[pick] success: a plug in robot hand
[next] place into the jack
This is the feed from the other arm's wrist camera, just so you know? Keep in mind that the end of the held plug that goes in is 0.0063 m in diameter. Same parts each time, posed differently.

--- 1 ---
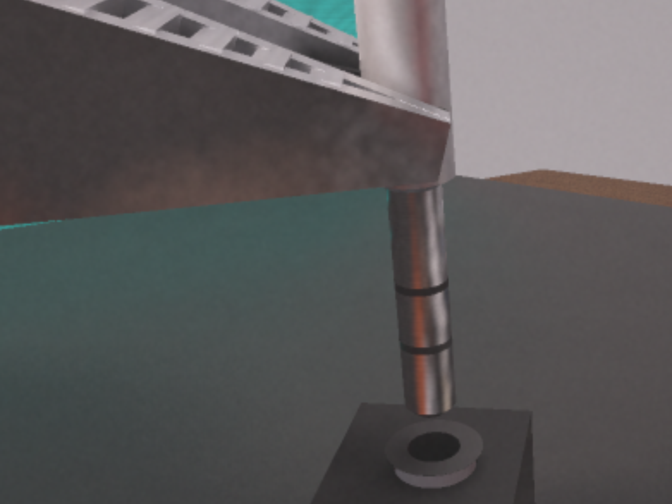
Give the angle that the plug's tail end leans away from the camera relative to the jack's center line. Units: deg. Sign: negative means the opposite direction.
0
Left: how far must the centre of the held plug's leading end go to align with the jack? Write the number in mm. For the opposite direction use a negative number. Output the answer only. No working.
0.0

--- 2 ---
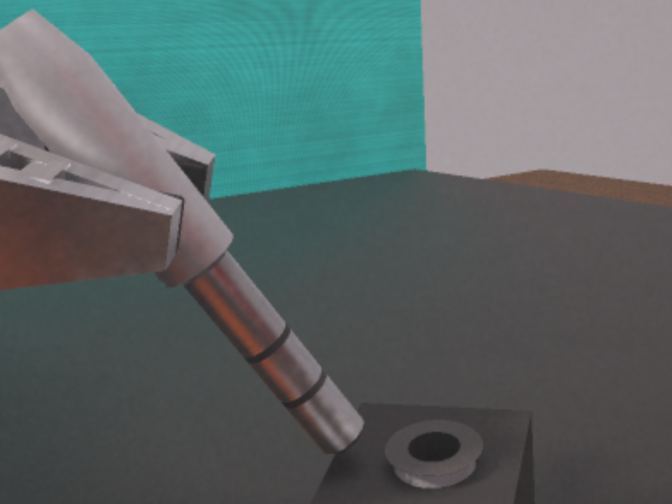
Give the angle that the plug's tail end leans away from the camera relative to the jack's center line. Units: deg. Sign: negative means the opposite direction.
-1
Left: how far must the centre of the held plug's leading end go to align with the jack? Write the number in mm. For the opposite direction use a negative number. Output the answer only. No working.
-10.8

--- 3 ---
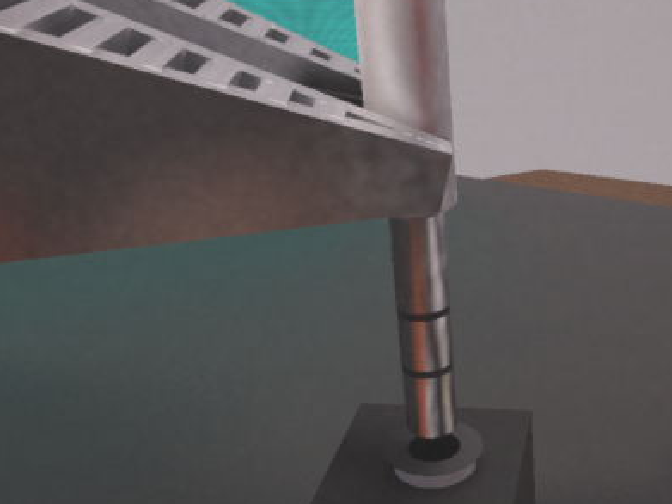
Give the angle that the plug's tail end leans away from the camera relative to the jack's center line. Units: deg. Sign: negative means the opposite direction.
0
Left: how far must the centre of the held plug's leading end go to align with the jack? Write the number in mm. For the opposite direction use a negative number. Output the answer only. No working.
0.0

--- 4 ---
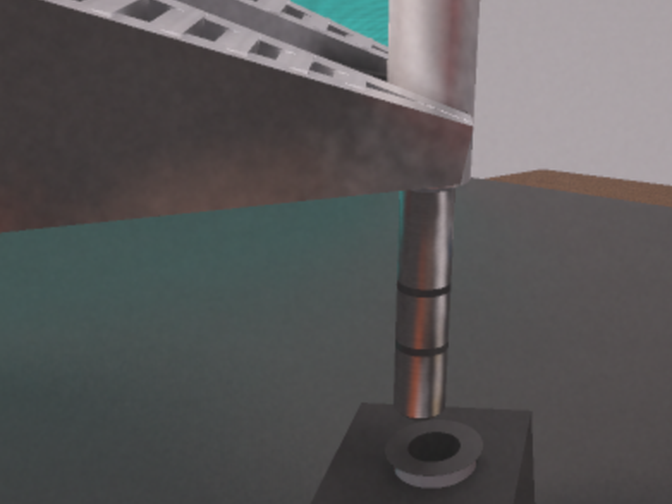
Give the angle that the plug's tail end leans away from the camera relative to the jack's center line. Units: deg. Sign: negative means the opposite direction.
1
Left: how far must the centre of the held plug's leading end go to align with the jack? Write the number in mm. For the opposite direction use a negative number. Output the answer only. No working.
-1.5

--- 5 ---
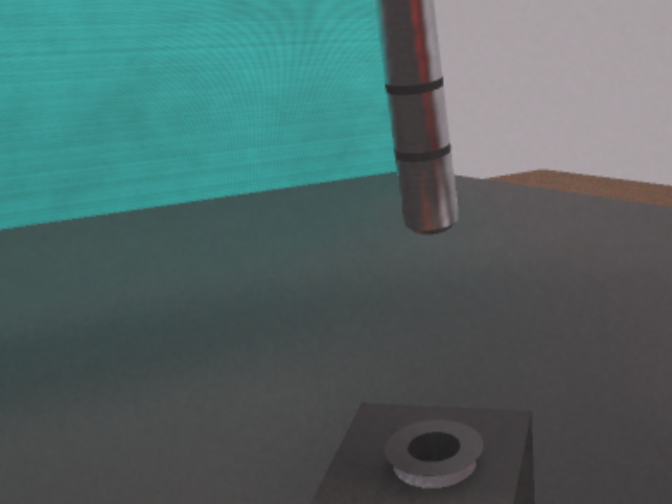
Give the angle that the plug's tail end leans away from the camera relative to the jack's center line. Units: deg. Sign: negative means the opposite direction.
-1
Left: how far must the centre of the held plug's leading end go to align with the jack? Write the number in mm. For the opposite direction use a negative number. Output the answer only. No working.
1.7

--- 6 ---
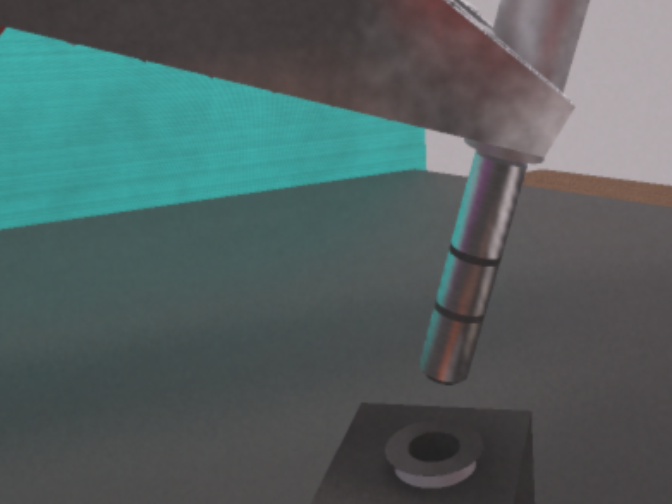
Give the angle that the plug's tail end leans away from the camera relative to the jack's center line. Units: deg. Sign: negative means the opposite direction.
2
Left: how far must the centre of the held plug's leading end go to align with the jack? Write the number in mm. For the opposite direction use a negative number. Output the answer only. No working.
1.6

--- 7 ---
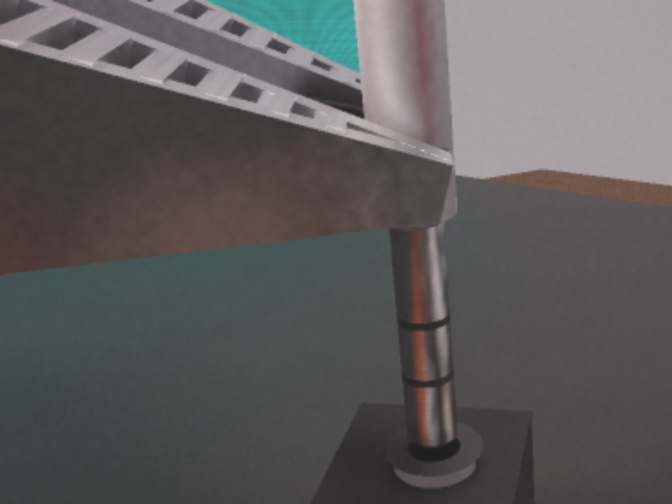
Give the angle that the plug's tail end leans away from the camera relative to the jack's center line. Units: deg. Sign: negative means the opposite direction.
0
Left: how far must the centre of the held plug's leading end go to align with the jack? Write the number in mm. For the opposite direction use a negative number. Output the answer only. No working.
-0.1

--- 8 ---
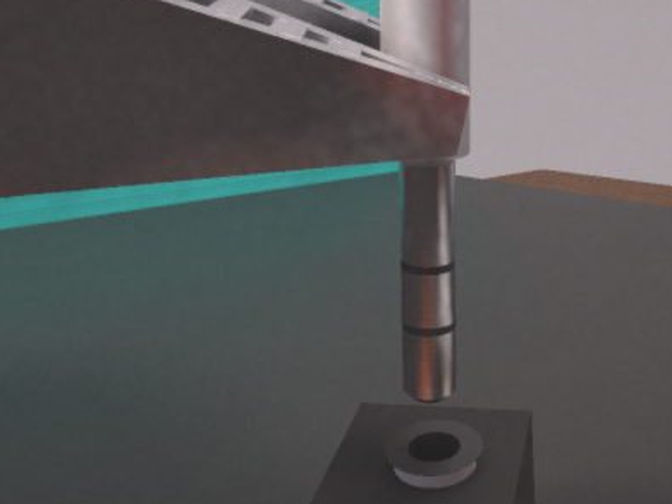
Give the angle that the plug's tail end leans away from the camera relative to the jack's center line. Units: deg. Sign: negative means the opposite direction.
2
